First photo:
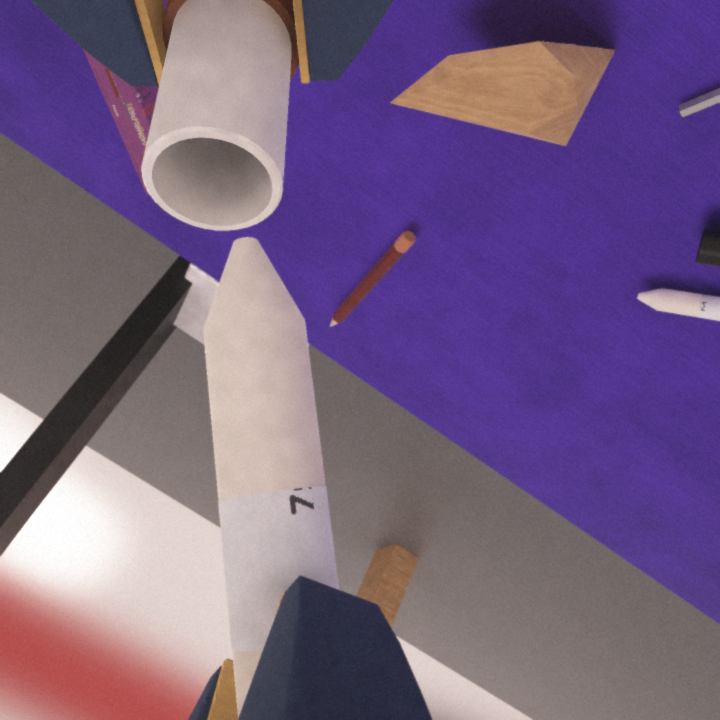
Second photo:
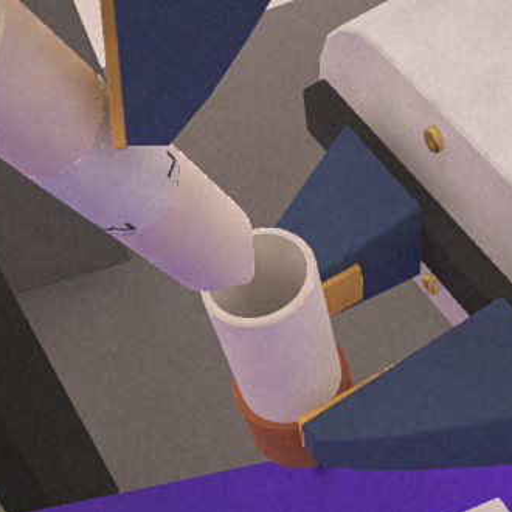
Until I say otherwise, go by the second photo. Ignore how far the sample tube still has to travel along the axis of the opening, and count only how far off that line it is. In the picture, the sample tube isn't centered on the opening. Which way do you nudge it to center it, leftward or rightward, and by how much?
Rightward, 2 mm
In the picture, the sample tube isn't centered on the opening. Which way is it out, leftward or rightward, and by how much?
Leftward, 2 mm
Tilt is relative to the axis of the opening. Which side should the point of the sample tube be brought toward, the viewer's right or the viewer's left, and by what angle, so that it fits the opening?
The viewer's left, 16.2°
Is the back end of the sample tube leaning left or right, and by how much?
Left, 16.2°
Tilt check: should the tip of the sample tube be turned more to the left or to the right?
left
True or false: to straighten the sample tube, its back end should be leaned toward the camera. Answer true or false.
false
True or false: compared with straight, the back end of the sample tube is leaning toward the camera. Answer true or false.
true
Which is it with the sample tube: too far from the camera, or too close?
Too close to the camera, 5 mm.
